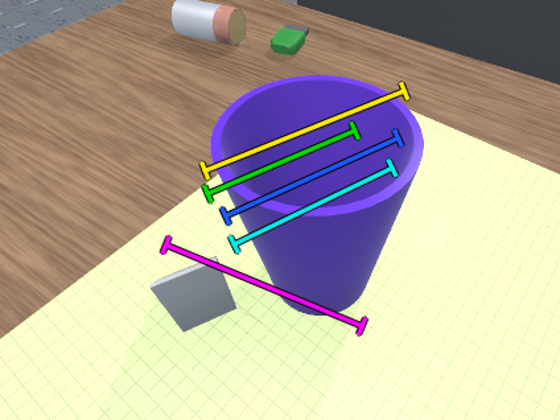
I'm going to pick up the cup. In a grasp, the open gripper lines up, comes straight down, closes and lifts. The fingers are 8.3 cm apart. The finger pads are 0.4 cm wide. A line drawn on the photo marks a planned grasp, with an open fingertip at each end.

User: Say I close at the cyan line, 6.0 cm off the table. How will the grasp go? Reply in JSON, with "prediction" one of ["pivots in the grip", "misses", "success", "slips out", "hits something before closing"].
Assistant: {"prediction": "success"}
